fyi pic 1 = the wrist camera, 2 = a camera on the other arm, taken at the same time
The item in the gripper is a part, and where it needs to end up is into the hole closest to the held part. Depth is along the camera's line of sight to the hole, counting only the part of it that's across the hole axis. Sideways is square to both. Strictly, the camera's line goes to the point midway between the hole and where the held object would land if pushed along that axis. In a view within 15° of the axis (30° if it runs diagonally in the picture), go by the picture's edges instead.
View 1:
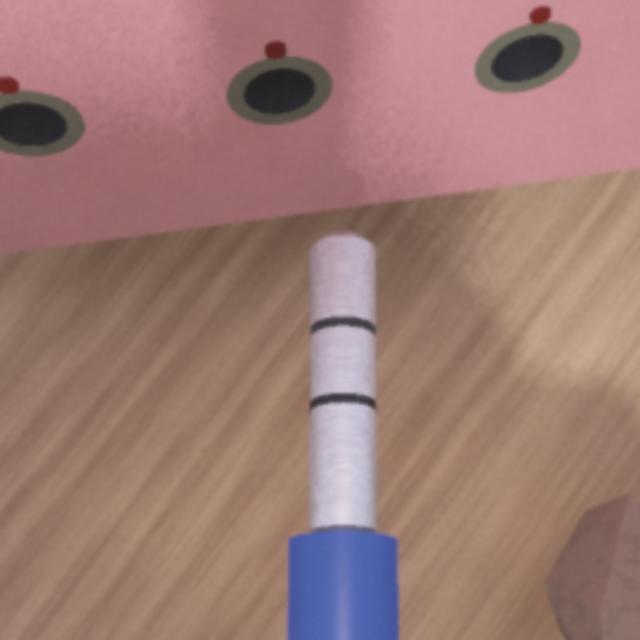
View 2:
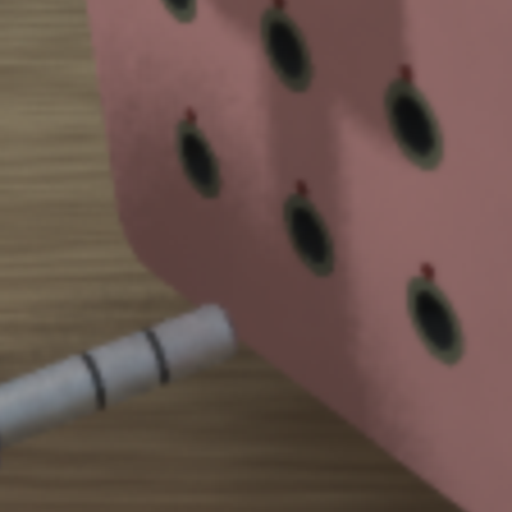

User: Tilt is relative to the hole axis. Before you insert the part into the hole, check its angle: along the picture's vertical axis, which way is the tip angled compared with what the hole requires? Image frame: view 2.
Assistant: Down
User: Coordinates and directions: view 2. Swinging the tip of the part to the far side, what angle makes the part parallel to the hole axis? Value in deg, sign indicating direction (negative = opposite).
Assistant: 6
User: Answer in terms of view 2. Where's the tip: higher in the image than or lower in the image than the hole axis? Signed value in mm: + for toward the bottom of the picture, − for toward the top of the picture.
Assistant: 5.3
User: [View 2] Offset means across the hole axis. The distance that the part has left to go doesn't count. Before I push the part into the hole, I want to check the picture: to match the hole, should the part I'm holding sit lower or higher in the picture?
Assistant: higher
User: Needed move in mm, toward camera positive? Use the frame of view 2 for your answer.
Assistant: -1.2 mm
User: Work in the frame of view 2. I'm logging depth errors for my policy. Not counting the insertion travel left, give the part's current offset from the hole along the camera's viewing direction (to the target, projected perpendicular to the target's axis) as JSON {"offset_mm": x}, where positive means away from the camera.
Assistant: {"offset_mm": -1.2}
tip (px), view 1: (343, 242)
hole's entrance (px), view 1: (279, 91)
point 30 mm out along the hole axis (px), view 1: (323, 386)
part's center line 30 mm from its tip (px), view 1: (343, 541)
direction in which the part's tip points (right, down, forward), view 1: [0.00, -0.99, 0.14]
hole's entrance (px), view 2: (309, 235)
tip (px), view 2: (229, 328)
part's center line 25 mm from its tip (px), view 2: (22, 408)
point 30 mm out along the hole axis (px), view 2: (88, 343)
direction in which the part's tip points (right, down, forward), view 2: [0.87, -0.23, 0.45]
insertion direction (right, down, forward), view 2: [0.78, -0.27, 0.56]
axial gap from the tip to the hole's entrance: 14.5 mm
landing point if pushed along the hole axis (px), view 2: (332, 275)
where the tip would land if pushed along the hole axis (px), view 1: (322, 108)
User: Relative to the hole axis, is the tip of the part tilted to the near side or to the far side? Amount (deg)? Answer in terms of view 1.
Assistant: far side, 1 deg
